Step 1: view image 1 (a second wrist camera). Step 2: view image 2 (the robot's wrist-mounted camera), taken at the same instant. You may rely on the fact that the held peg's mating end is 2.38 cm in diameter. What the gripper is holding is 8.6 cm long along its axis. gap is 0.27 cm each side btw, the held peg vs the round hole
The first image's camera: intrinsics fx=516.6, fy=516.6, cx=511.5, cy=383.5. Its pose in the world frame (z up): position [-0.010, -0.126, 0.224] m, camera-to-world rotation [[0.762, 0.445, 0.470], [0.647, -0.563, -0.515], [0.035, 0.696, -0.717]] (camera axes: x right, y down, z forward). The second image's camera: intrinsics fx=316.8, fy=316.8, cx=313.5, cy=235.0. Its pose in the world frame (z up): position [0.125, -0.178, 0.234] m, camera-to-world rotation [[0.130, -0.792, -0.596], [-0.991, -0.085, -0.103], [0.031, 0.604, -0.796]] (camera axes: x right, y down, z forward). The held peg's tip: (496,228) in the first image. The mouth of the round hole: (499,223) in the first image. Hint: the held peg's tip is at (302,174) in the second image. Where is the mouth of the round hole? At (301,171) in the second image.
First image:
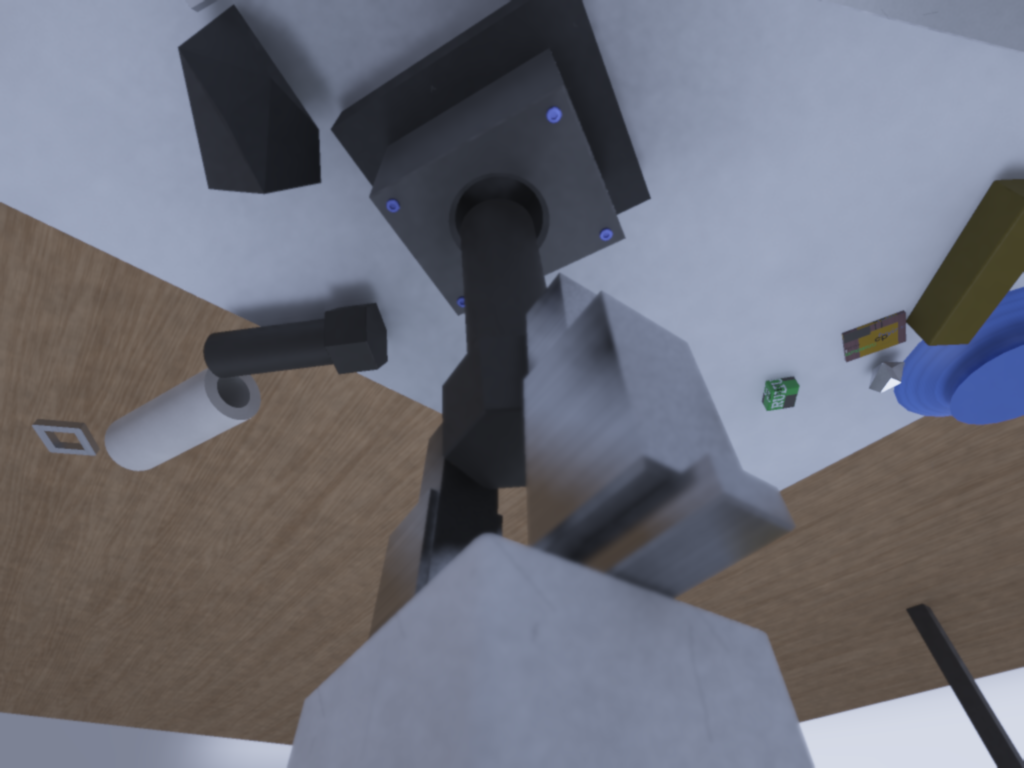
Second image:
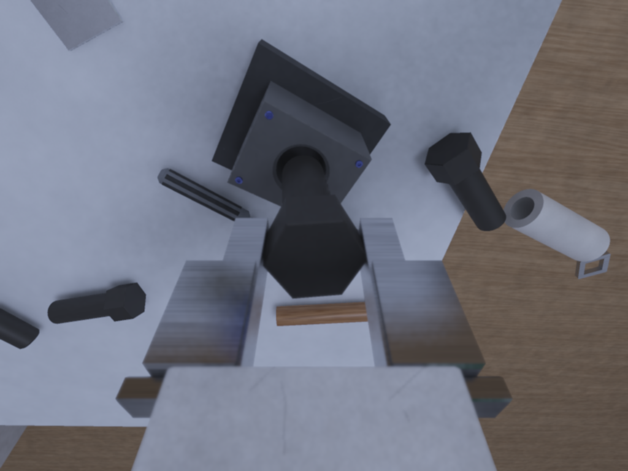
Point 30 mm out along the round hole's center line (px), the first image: (501,272)
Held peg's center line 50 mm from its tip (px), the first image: (511,336)
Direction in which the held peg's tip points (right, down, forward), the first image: [-0.09, -0.76, 0.64]
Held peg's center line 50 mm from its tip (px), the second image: (309,214)
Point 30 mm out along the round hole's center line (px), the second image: (301,198)
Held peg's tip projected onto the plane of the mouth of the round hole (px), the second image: (302,172)
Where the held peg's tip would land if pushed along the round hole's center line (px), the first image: (496,224)

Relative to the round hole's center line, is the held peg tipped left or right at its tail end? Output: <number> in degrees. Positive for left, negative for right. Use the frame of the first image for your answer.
-3

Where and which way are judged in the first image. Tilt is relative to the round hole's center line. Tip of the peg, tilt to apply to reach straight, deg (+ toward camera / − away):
-6°

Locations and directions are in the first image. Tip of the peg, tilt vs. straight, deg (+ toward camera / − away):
6°

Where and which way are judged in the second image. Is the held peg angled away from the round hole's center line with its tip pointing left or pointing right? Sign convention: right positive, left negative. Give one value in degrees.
-3

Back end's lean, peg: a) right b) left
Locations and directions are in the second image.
a
